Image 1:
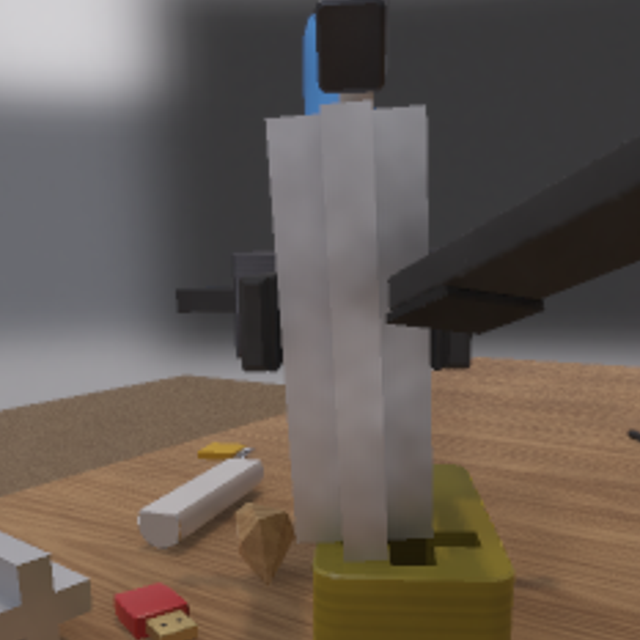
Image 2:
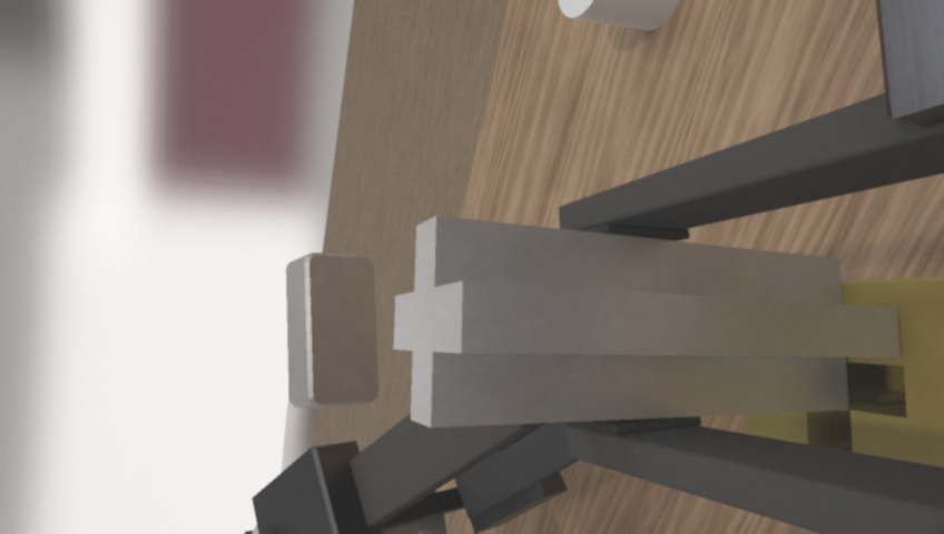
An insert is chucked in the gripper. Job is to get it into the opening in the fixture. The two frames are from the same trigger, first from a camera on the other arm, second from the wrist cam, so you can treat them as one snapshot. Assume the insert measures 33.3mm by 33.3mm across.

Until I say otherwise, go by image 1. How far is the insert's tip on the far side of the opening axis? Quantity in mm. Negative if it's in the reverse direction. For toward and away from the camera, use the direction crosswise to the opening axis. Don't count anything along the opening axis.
+0.3
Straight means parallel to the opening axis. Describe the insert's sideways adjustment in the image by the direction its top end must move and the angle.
Right, 2.5°
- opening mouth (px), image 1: (410,538)
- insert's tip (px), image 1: (363,532)
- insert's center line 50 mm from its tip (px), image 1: (354,332)
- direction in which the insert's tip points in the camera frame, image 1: [0.07, 0.96, 0.28]
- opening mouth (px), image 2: (826,383)
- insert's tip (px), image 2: (823,333)
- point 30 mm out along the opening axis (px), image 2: (732,392)
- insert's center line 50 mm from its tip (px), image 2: (648,327)
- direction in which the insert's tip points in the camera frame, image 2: [0.91, 0.07, 0.40]
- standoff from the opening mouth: 1.1 mm
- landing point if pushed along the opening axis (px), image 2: (826,333)
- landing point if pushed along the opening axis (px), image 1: (363,536)
